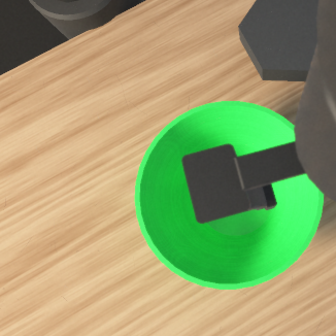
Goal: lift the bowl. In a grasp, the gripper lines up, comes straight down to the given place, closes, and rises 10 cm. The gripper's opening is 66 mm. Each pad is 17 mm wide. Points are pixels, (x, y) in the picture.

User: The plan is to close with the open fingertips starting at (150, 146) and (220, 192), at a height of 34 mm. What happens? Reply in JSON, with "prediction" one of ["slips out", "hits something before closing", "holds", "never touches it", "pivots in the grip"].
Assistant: {"prediction": "pivots in the grip"}
